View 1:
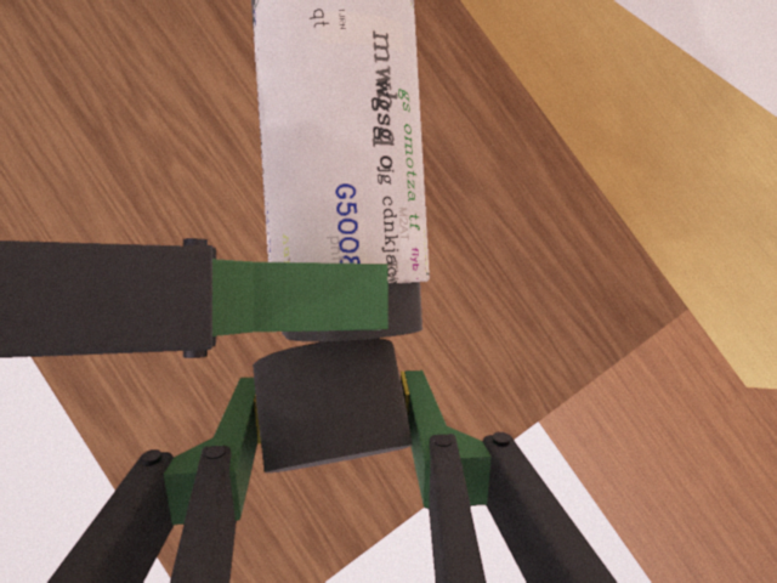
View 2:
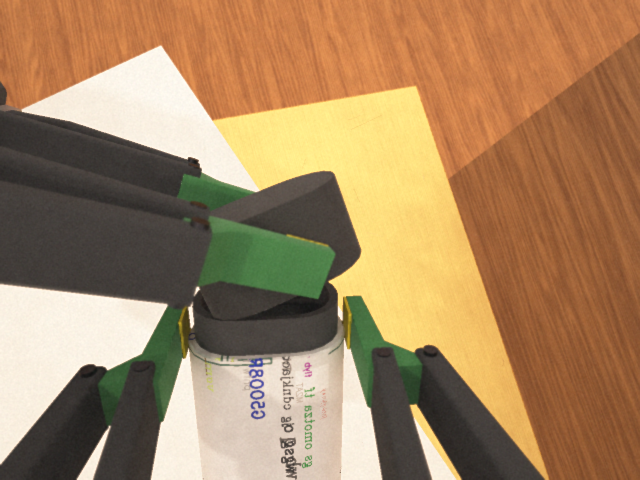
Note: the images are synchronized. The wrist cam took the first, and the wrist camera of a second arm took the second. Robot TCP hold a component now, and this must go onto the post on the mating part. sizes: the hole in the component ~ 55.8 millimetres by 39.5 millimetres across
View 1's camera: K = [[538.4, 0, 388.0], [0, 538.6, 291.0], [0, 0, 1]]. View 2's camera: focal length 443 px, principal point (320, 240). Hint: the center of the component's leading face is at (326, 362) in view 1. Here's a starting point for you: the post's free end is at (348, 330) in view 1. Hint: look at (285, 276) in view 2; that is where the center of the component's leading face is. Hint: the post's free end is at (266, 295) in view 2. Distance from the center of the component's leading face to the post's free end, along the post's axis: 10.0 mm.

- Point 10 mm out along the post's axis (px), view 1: (350, 363)
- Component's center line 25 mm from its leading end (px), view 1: (338, 444)
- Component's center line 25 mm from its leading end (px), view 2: (259, 214)
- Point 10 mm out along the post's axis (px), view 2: (265, 271)
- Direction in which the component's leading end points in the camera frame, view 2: [0.34, 0.89, 0.30]
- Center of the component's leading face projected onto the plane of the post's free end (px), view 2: (286, 301)
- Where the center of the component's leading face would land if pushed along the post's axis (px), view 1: (324, 330)

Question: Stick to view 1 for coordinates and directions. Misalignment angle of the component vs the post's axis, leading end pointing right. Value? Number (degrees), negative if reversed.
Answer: -5

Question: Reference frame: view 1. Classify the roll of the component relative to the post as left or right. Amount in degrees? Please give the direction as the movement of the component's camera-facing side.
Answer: Left, 10°

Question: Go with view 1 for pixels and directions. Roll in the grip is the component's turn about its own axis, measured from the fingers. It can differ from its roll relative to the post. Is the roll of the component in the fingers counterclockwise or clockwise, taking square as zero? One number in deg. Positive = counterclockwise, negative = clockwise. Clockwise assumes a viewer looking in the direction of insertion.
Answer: +1

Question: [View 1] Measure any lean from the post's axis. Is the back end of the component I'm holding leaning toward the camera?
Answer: Yes.

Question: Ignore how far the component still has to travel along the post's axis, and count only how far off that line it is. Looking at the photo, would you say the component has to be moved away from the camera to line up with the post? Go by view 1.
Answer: No
